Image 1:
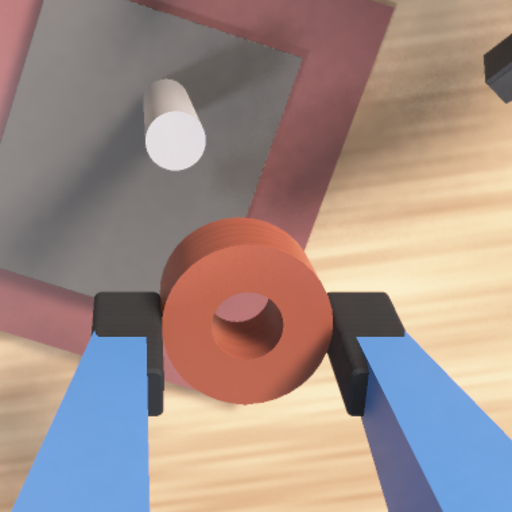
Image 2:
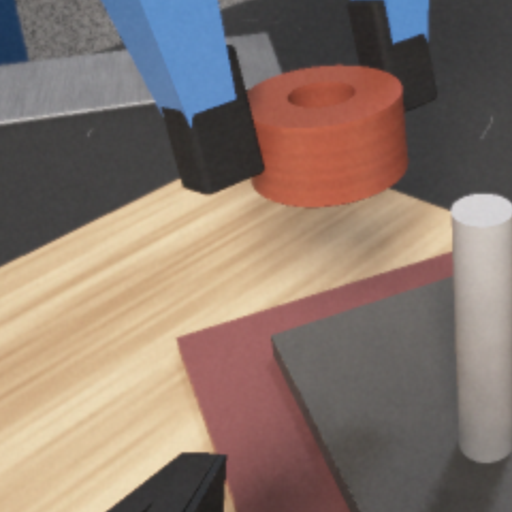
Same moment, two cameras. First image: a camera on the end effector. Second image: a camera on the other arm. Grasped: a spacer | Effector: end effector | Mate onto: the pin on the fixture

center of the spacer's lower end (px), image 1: (237, 291)
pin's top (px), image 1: (175, 141)
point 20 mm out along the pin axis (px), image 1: (181, 165)
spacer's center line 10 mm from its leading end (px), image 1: (244, 315)
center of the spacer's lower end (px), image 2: (330, 169)
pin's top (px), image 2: (482, 209)
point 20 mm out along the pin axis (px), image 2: (480, 97)
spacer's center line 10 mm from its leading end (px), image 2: (324, 116)
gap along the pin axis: 2.2 mm
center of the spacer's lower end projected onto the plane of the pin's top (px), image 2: (331, 181)
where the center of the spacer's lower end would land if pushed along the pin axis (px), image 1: (235, 286)
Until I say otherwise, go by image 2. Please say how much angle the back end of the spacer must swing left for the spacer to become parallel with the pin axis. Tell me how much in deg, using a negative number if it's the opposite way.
-1
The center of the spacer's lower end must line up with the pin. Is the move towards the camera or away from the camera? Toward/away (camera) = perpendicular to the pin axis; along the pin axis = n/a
towards
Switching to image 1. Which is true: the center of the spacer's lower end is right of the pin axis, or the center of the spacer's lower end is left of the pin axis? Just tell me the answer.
right
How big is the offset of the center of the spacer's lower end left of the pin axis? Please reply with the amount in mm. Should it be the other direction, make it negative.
-2.7
